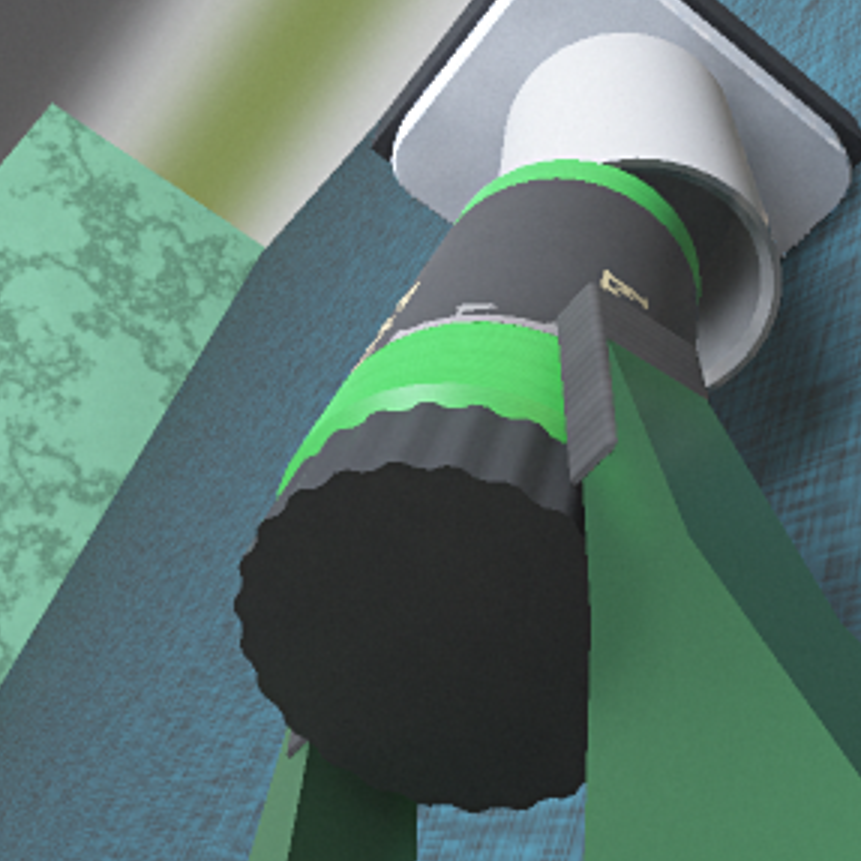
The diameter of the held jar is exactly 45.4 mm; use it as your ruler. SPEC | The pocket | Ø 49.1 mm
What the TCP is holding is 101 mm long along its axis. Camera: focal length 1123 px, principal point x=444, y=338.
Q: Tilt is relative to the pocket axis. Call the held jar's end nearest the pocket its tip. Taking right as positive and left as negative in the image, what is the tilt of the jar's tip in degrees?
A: 7.1°
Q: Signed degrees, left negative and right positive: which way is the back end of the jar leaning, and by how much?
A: -7.1°
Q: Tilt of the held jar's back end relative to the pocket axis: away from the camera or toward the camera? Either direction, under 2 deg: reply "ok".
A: Toward
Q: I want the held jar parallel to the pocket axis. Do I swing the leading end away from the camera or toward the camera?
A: Toward
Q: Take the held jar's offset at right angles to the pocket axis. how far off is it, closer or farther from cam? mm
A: closer, 11 mm
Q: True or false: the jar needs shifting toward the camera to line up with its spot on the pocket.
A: False
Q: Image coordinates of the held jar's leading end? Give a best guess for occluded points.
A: x=570, y=279
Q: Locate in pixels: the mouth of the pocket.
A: x=631, y=294
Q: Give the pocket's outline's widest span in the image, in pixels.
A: 258 px
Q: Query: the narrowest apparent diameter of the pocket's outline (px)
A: 220 px
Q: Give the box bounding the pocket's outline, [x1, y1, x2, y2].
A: [504, 176, 761, 398]
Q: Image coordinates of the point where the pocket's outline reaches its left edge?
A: x=504, y=301
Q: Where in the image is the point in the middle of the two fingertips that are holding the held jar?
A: x=490, y=472
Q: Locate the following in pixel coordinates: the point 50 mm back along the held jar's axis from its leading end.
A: x=523, y=411
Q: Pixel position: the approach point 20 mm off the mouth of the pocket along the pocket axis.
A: x=636, y=350
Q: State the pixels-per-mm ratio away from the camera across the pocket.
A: 4.5
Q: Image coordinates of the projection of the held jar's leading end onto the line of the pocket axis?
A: x=634, y=329
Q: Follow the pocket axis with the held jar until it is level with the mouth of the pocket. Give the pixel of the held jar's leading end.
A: x=570, y=246
